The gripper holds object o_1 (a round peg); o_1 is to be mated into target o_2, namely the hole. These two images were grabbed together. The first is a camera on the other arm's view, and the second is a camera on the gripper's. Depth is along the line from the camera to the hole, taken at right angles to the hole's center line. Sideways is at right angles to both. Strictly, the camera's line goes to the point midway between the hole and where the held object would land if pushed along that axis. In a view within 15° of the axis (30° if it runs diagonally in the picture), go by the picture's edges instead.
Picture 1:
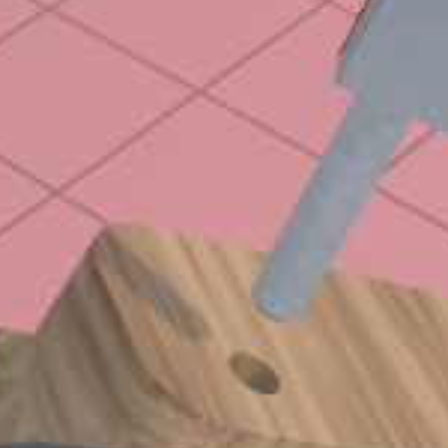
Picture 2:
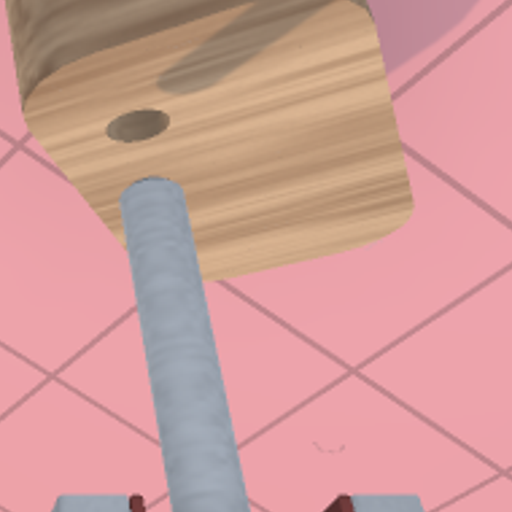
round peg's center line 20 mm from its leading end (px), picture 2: (180,351)
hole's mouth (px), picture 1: (254,373)
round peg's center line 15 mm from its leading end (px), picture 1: (325,212)
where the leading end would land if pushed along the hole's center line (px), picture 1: (230,366)
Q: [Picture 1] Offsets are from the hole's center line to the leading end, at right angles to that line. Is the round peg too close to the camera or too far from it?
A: Too close
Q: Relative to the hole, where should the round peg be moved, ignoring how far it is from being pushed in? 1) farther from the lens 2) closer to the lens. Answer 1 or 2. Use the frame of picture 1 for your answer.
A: 1
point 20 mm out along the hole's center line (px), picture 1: (340,255)
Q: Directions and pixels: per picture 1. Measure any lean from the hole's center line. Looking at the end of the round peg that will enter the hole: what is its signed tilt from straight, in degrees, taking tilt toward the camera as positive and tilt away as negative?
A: -5°
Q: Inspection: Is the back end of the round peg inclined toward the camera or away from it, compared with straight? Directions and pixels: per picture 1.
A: The back end is inclined 5° toward the camera.
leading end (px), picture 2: (149,188)
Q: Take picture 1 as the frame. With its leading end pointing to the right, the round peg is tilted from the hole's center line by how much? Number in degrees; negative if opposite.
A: 6
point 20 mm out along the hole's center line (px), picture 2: (170,282)
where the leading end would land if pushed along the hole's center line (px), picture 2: (133,111)
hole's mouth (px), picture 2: (137,126)
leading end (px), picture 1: (272,307)
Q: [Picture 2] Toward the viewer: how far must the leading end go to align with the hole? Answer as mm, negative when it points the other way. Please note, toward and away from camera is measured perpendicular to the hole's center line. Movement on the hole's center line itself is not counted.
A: -4
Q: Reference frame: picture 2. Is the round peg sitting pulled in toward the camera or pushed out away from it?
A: Pulled in toward the camera, 4 mm.
